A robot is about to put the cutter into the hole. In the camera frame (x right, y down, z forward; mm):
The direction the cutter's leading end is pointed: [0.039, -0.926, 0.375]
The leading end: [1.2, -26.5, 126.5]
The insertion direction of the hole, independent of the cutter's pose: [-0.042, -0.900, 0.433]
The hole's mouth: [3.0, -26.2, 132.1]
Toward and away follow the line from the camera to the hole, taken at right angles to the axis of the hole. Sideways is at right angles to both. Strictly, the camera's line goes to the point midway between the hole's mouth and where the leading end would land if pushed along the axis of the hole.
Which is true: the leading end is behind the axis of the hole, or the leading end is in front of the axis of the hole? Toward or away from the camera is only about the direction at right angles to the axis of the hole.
In front
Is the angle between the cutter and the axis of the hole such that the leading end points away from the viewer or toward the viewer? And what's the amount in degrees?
Toward, 3.4°
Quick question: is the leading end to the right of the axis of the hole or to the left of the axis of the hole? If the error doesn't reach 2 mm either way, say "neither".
neither
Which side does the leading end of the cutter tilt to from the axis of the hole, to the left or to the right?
Right
